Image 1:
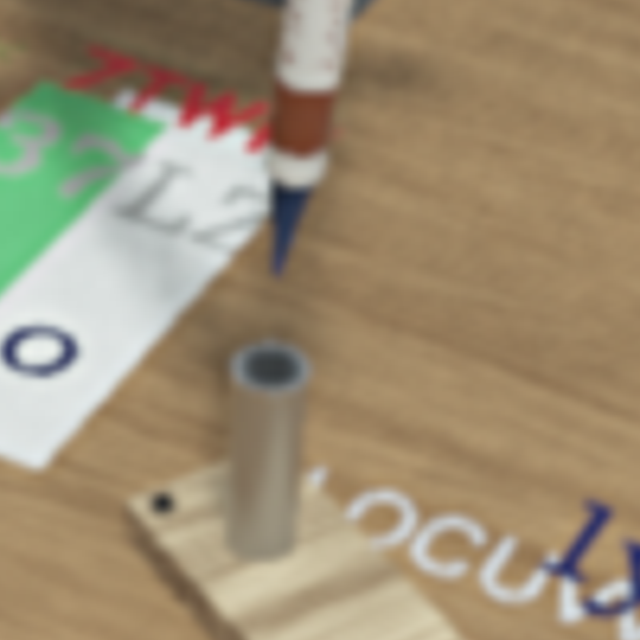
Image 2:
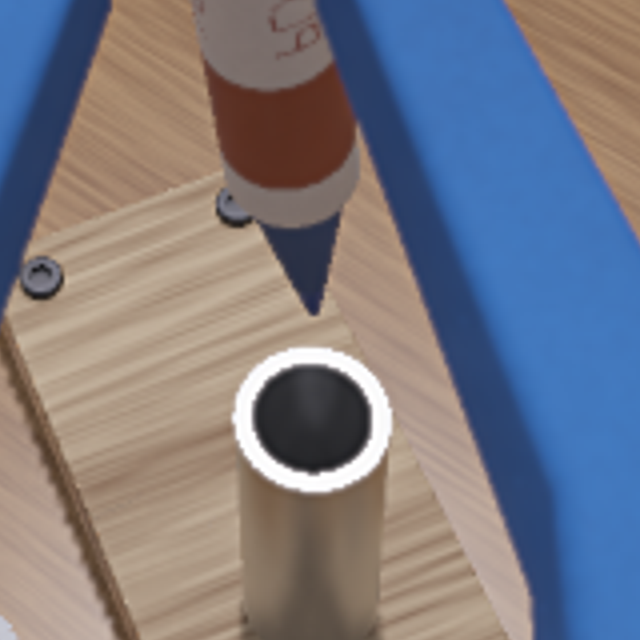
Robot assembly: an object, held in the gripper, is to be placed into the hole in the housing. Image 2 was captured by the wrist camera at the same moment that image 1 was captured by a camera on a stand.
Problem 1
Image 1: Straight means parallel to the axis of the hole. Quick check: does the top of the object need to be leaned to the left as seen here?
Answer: Yes.
